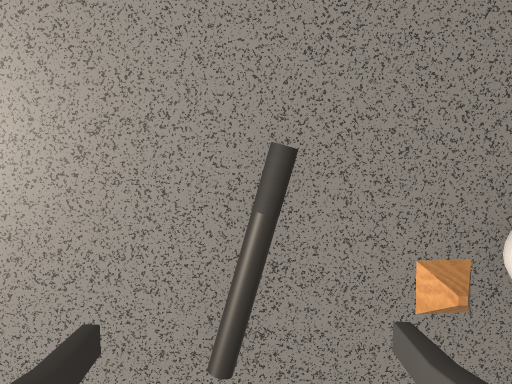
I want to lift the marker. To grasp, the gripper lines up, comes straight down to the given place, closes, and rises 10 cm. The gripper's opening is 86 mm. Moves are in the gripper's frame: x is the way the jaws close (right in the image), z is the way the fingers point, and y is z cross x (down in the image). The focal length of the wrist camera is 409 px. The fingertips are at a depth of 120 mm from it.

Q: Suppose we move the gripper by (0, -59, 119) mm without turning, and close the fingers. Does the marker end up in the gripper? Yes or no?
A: Yes

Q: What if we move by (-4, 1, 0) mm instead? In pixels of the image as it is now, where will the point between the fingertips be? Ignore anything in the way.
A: (234, 341)

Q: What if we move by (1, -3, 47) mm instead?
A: (250, 278)

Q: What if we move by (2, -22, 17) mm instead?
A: (254, 251)

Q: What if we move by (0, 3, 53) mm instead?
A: (247, 287)
